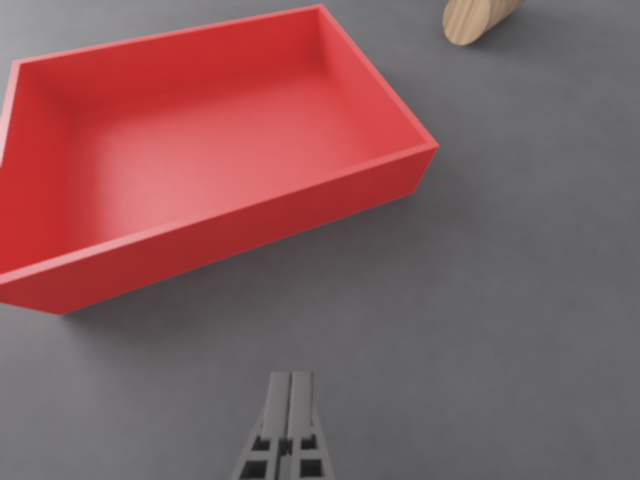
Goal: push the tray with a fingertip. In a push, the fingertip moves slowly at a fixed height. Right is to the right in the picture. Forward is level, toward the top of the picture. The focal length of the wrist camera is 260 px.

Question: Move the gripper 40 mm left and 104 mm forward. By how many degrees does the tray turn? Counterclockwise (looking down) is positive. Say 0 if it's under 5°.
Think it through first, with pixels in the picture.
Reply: The push goes from (292, 379) to (228, 160).
In the picture, it goes mostly up.
The center of mass is at (221, 138). Projected to the push's height, it's at (211, 115).
The push's line passes through the center of mass.
Pushing up, through the center of mass, slides it with almost no turn.
Answer: 0

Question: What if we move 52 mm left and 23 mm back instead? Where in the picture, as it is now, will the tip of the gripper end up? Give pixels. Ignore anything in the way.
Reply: (124, 462)

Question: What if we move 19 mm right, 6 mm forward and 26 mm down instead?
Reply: (340, 361)
